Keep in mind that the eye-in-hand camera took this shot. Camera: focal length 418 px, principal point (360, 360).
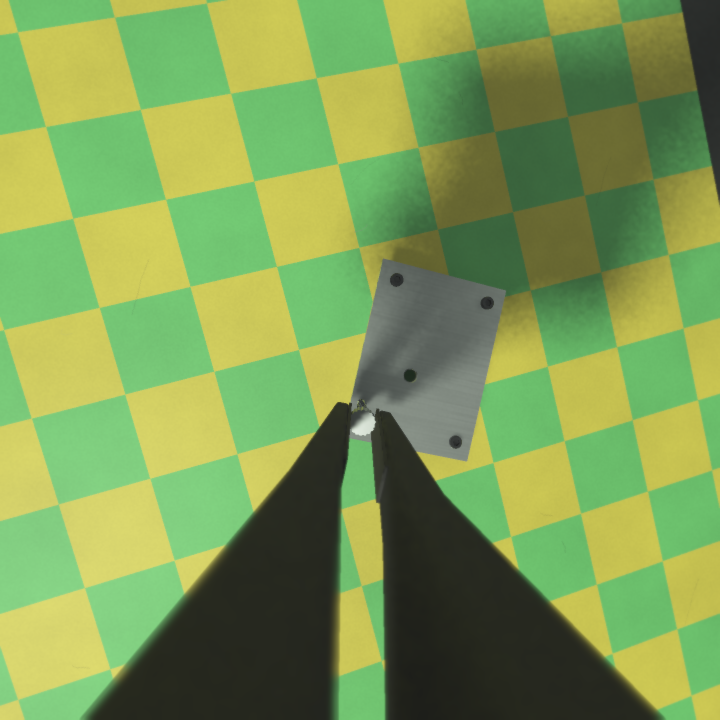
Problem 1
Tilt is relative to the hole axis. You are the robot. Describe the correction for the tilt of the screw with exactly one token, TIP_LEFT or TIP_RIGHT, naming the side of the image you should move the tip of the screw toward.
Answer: TIP_LEFT
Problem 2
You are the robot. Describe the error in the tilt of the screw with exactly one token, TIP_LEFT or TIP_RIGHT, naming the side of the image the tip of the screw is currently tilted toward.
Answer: TIP_RIGHT
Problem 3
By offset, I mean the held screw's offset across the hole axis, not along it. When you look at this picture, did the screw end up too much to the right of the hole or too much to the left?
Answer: left
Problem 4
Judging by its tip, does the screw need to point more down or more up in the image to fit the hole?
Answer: down
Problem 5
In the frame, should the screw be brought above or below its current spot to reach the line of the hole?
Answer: Above
